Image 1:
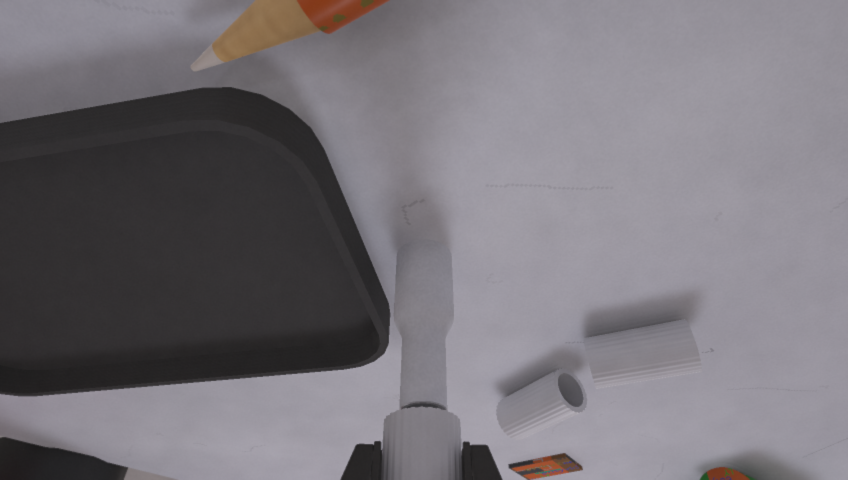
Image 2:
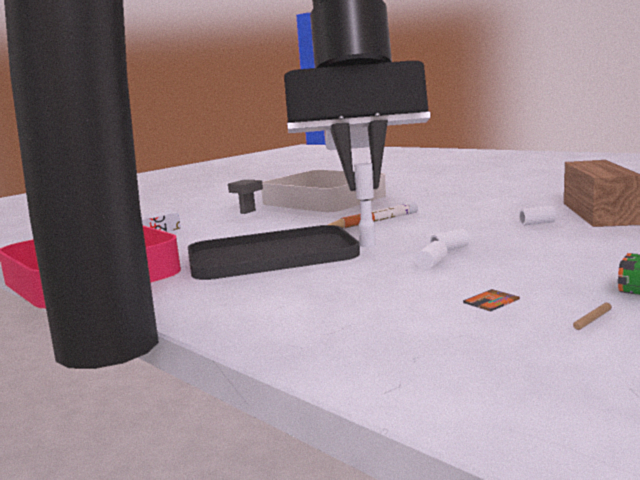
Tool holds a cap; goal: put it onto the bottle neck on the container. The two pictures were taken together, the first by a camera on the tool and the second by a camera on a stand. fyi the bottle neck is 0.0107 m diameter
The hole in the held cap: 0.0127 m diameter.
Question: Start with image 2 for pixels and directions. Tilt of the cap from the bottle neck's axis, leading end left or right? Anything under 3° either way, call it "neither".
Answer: neither
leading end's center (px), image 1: [422, 422]
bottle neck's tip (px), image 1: [423, 411]
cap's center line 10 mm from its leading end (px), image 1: [421, 470]
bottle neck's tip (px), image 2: [365, 200]
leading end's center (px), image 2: [364, 197]
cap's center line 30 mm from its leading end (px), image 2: [363, 166]
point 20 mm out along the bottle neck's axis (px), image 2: [364, 179]
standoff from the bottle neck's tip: 2.6 mm
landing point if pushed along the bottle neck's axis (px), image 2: [365, 200]
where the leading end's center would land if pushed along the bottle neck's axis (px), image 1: [422, 411]
